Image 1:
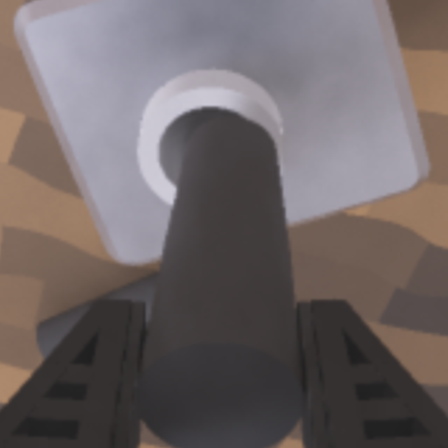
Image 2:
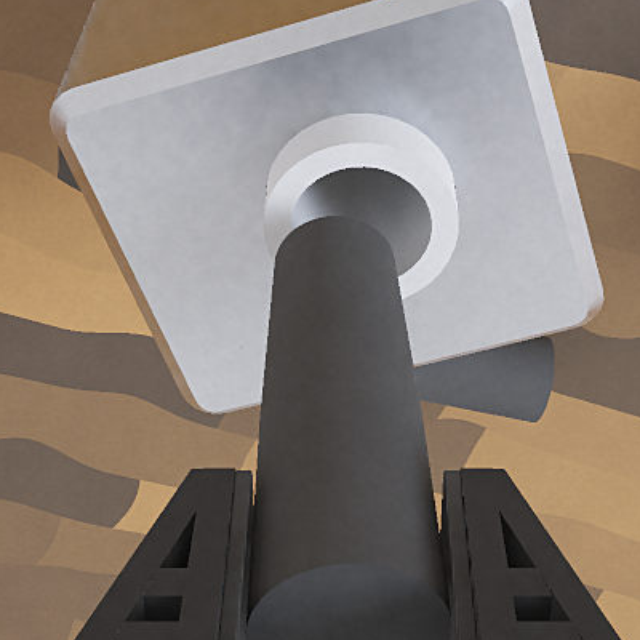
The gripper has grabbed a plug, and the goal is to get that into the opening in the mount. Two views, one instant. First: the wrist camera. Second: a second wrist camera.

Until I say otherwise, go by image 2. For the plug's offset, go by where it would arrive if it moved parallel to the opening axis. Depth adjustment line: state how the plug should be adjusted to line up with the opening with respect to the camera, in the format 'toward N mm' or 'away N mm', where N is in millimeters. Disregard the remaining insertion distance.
toward 1.7 mm

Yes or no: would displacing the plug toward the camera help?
Yes

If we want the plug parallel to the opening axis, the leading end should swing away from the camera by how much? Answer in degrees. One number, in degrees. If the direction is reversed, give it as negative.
0
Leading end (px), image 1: (231, 157)
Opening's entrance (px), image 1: (211, 154)
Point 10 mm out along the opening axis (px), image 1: (210, 195)
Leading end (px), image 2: (334, 266)
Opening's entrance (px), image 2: (361, 228)
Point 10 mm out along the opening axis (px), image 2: (362, 290)
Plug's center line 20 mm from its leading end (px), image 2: (340, 410)
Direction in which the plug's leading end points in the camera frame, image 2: [-0.03, -0.54, 0.84]
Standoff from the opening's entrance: 3.9 mm
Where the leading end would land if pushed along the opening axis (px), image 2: (335, 243)
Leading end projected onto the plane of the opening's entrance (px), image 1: (230, 142)
